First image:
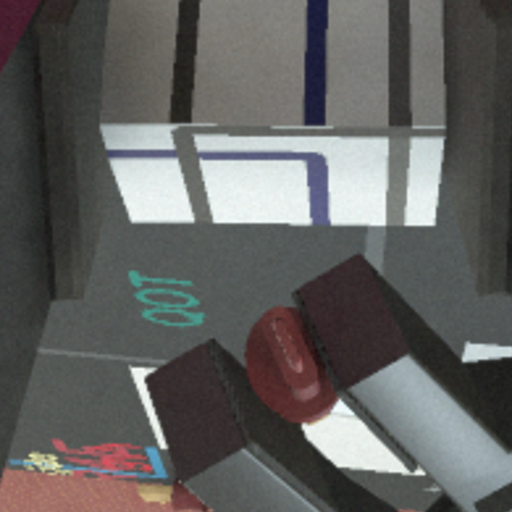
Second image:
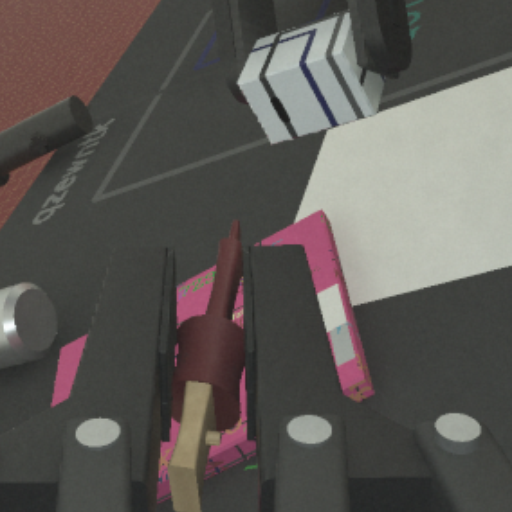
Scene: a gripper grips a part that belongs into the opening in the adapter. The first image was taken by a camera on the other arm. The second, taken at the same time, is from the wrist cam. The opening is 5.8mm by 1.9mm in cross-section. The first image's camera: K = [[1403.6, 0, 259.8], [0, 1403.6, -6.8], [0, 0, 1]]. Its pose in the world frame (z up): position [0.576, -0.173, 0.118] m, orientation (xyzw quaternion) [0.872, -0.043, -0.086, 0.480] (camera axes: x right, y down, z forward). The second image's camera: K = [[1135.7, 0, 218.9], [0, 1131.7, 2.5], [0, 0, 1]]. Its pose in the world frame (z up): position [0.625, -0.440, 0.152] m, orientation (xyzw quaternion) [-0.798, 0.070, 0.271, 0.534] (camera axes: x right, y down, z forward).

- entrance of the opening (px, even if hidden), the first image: (211, 127)
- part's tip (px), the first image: (286, 342)
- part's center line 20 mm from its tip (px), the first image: (294, 362)
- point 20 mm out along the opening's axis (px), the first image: (233, 229)
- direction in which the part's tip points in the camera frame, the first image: [-0.06, -0.34, -0.94]
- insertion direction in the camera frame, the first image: [-0.06, -0.52, -0.85]
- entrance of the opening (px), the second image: (280, 109)
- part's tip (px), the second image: (237, 229)
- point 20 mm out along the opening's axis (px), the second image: (255, 175)
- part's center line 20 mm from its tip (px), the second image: (213, 344)
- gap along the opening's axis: 40 mm
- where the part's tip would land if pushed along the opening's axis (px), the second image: (290, 88)
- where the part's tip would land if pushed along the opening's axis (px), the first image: (261, 172)

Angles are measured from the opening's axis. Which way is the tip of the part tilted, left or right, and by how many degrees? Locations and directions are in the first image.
Left, 1.7 degrees

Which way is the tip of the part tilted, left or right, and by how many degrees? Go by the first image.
Left, 1.7 degrees

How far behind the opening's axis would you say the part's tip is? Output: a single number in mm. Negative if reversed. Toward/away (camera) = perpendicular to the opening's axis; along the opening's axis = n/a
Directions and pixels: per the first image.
-4

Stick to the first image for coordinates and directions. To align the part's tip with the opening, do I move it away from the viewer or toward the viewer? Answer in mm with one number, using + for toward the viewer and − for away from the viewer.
-4

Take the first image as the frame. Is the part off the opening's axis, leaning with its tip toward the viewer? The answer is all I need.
yes

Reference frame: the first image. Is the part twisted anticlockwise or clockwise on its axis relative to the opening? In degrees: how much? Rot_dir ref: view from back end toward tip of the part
27.2° clockwise
